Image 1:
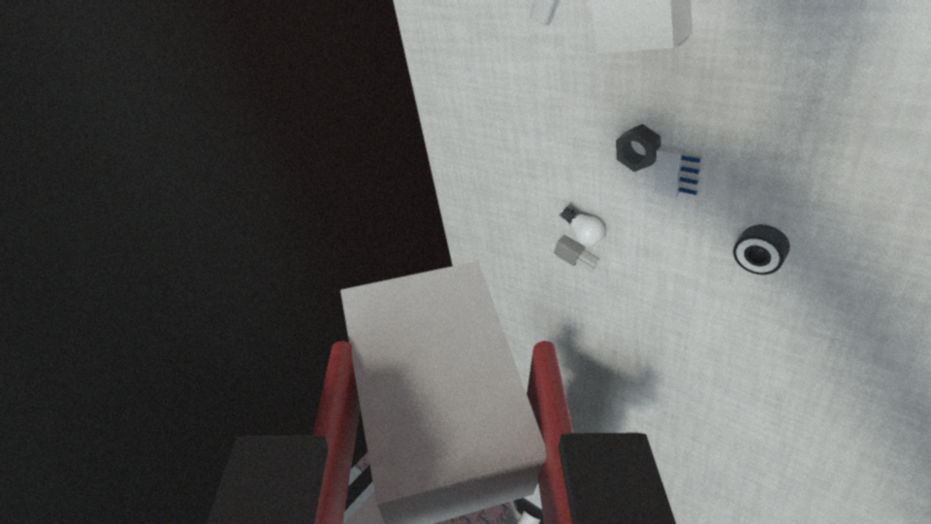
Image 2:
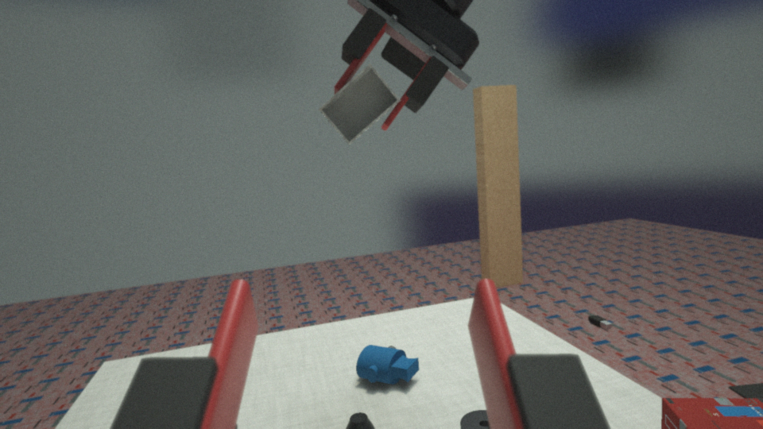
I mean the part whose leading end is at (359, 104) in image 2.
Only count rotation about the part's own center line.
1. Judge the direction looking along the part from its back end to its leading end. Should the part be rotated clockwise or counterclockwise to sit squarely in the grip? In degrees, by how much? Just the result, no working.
clockwise, 14 deg

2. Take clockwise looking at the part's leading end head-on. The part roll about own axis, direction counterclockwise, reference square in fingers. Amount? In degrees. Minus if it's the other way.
-14
